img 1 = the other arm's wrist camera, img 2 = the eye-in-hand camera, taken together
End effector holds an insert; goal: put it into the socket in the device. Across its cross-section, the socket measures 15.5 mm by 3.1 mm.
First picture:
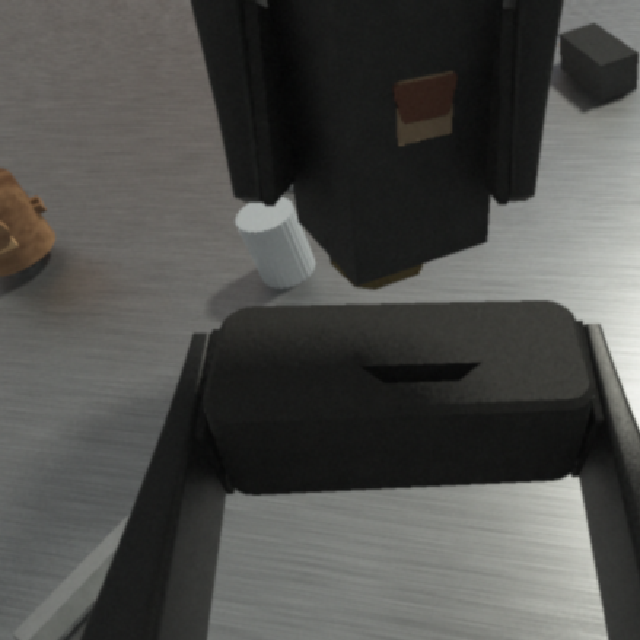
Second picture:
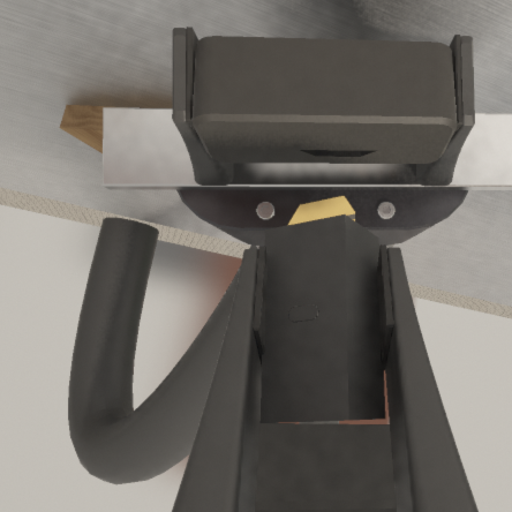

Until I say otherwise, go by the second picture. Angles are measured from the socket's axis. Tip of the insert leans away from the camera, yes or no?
Yes
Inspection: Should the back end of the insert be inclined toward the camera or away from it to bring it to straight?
The back end should be inclined 4° away from the camera.
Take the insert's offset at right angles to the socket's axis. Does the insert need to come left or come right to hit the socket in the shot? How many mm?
Right, 3 mm
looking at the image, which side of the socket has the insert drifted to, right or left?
left
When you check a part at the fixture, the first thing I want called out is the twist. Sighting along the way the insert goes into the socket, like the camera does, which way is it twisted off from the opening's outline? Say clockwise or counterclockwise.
counterclockwise
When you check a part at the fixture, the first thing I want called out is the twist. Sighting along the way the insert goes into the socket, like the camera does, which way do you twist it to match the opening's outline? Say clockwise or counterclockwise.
clockwise
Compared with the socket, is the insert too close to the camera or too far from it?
Too close
